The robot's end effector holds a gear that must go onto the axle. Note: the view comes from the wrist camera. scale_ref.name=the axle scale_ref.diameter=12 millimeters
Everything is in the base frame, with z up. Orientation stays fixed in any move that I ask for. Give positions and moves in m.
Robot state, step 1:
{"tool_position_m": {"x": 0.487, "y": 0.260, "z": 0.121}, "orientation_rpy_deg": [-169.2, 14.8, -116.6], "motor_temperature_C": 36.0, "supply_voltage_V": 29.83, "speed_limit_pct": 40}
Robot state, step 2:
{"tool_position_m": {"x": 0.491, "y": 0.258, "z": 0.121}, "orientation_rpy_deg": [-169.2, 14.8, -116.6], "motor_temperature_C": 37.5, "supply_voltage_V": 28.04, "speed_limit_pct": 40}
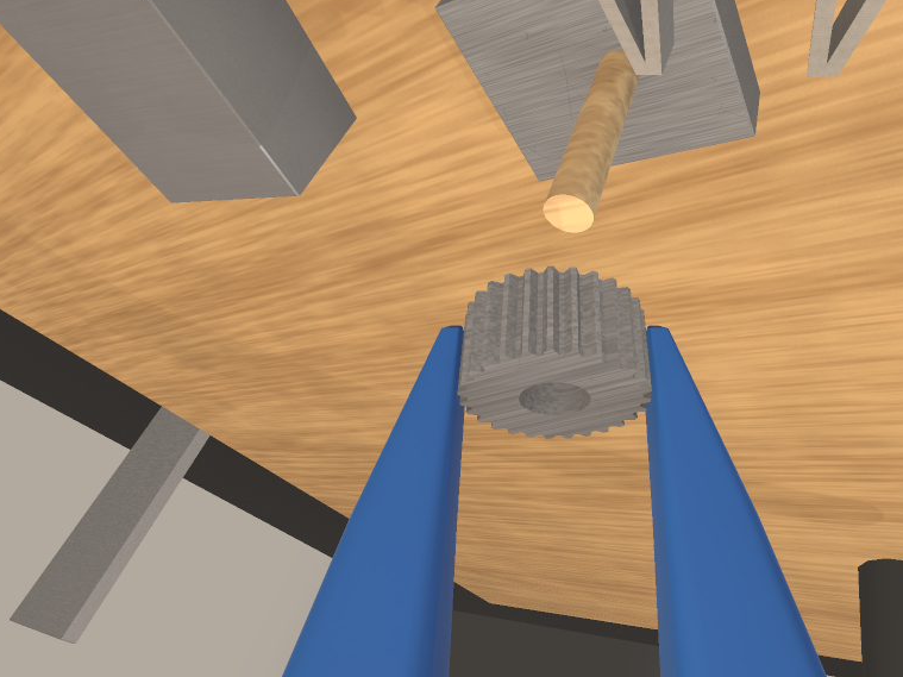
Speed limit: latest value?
40%
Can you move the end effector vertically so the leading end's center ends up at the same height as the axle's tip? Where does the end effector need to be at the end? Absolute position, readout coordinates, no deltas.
{"x": 0.491, "y": 0.258, "z": 0.088}
